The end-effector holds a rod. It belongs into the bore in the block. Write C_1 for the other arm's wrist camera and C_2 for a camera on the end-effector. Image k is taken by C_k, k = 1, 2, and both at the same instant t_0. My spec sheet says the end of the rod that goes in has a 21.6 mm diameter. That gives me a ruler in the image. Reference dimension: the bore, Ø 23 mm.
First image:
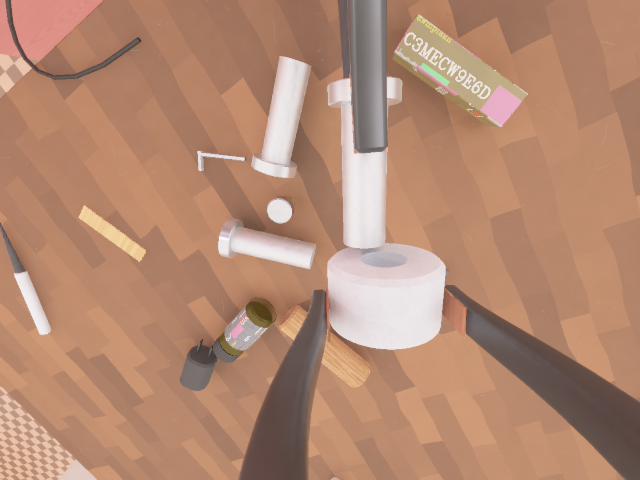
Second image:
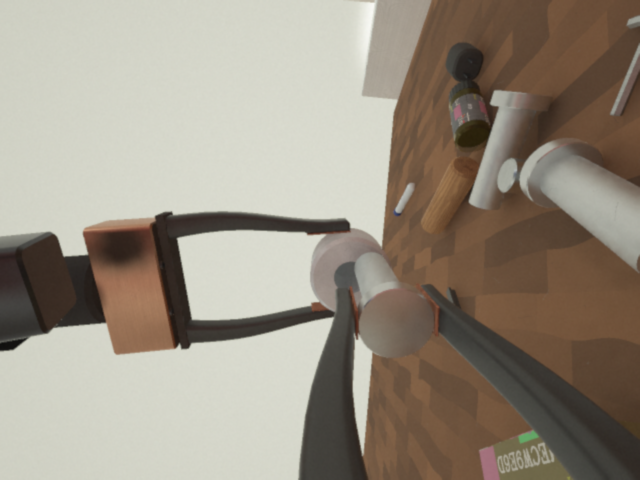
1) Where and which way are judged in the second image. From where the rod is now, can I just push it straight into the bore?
Not yet. Shift the rod 1.47 cm left and 0.40 cm farther from the camera. Then guide it straight in.
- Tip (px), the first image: (364, 242)
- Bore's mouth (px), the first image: (383, 258)
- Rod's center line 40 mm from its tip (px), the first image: (364, 163)
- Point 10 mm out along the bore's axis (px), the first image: (384, 239)
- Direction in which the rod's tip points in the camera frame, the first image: [0.04, 0.95, 0.31]
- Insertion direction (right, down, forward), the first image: [0.04, 0.95, 0.31]
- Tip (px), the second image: (370, 268)
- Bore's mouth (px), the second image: (350, 277)
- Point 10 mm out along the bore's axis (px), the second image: (352, 283)
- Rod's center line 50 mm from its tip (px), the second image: (385, 300)
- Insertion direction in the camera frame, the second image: [-0.01, -0.27, 0.96]
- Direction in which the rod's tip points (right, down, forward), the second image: [-0.01, -0.27, 0.96]
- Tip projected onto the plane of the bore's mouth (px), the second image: (369, 265)
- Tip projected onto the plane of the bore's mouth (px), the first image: (364, 251)
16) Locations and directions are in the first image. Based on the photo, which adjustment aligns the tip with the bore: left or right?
Right
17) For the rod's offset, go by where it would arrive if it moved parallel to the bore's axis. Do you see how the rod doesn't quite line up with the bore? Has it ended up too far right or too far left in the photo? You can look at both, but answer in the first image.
It's ended up too far left.
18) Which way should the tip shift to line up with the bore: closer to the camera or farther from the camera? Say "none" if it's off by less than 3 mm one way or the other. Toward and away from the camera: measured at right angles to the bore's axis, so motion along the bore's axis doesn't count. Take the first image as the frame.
Closer
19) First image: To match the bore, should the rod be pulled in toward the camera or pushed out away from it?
Pulled in
